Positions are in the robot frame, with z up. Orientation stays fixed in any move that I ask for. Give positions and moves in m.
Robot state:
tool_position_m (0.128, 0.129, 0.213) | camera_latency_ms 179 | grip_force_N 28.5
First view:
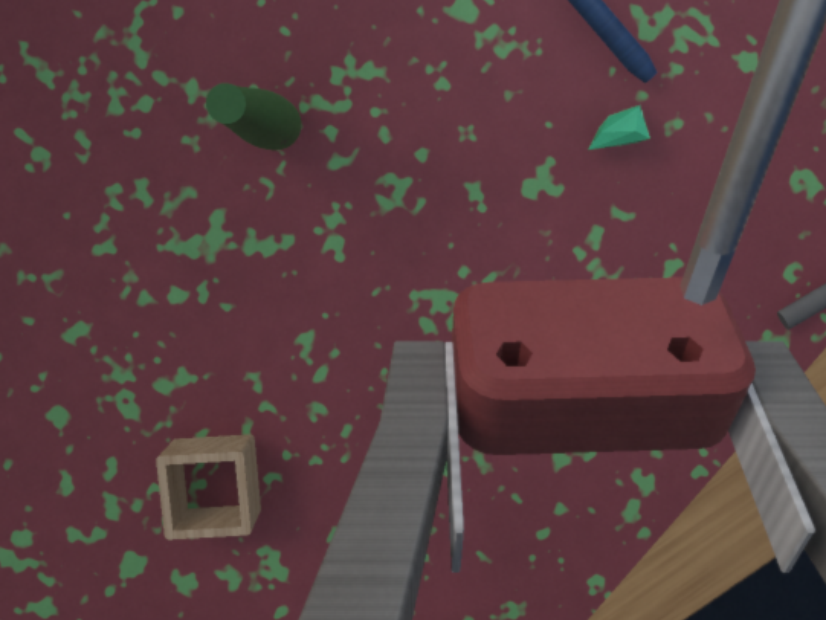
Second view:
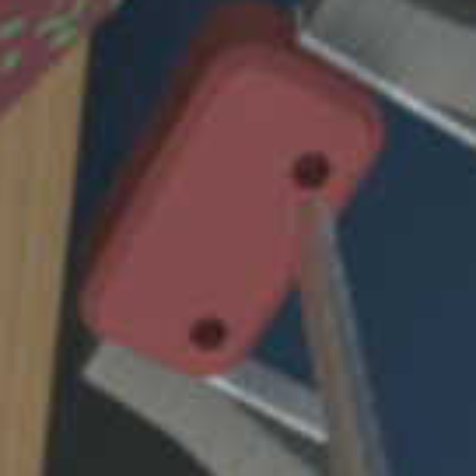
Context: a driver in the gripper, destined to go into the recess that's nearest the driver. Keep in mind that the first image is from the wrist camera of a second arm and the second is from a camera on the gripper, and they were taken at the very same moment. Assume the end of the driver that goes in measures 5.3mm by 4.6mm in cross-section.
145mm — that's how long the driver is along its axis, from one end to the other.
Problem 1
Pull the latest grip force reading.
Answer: 28.5 N
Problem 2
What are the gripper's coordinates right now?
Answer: (0.128, 0.129, 0.213)
